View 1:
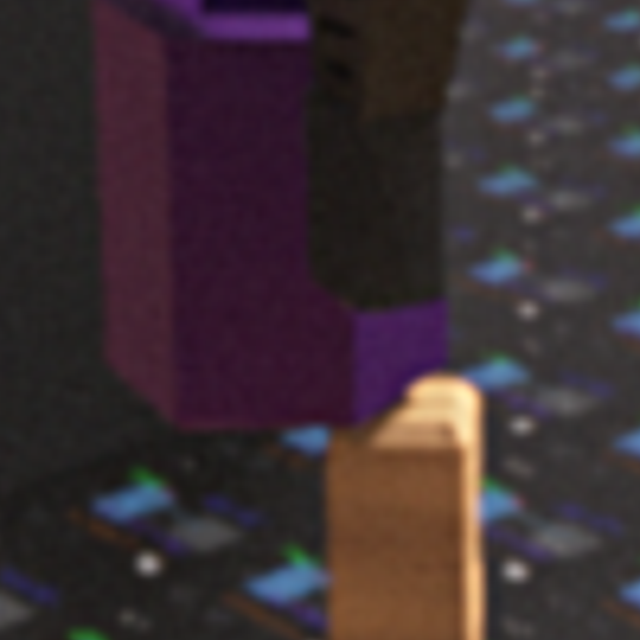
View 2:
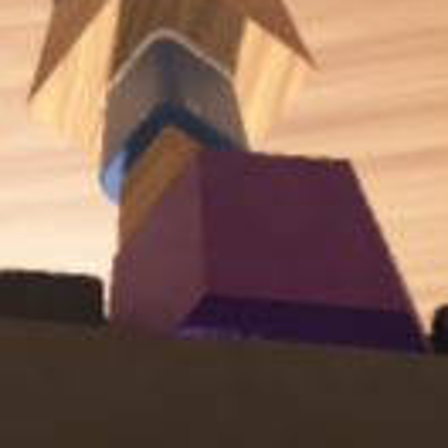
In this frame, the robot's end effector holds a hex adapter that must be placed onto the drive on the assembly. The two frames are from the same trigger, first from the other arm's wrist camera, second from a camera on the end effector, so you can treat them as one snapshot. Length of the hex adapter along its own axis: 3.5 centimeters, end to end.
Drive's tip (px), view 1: (402,399)
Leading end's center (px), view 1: (277,367)
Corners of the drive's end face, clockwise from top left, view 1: (350,376), (464,378), (456,423), (338,420)
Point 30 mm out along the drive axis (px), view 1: (396,78)
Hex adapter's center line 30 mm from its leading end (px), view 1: (269,49)
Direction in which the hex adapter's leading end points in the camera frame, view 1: [0.02, 0.97, 0.23]
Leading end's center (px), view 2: (257,269)
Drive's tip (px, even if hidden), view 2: (189,329)
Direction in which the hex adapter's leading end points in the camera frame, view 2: [0.13, -0.37, 0.92]
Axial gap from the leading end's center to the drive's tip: 2.9 mm
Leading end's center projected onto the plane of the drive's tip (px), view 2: (254,257)
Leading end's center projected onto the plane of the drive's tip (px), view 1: (277,396)

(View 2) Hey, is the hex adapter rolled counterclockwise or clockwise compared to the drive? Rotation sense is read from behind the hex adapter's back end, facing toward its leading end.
Counterclockwise

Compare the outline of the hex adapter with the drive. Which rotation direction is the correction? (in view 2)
Clockwise

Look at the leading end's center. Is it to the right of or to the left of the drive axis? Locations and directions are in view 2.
Right

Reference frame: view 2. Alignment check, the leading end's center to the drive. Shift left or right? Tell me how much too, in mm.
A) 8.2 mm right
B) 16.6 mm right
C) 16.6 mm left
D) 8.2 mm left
D

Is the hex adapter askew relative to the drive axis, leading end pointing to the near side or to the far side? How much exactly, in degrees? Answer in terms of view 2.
Far side, 1 deg

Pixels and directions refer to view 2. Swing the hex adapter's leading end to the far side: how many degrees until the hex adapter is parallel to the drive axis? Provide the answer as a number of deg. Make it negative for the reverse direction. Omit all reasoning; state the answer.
-1

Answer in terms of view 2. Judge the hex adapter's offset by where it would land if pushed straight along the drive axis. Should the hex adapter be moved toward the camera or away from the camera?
away from the camera

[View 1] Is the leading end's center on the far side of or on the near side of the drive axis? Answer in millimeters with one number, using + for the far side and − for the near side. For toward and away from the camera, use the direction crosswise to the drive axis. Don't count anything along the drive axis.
+1.2

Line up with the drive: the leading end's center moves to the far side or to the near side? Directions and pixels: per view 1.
Near side

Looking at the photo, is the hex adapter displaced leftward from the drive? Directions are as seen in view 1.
Yes
